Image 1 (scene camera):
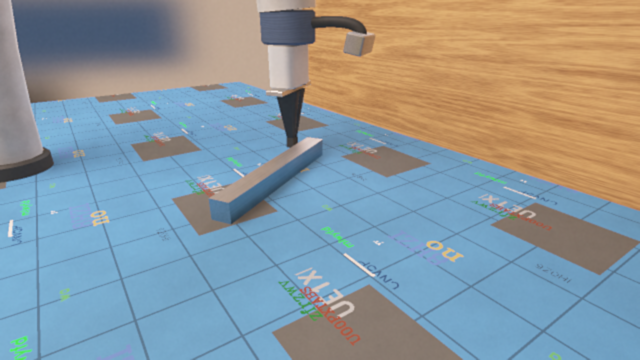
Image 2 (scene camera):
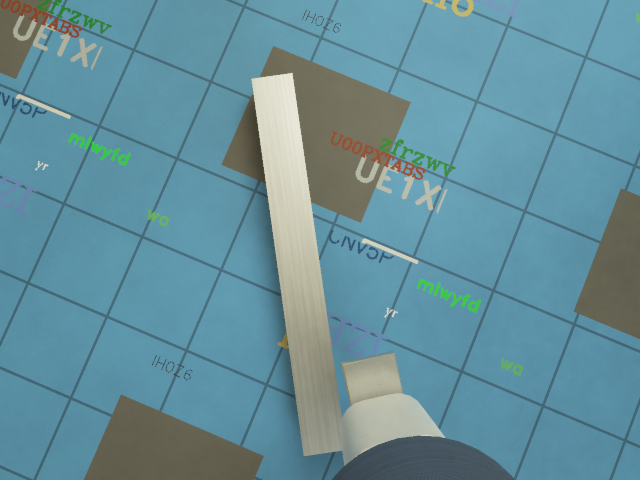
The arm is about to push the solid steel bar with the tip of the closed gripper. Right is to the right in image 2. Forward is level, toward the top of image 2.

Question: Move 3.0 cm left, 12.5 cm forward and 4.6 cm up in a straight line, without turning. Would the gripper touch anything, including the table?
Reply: No.
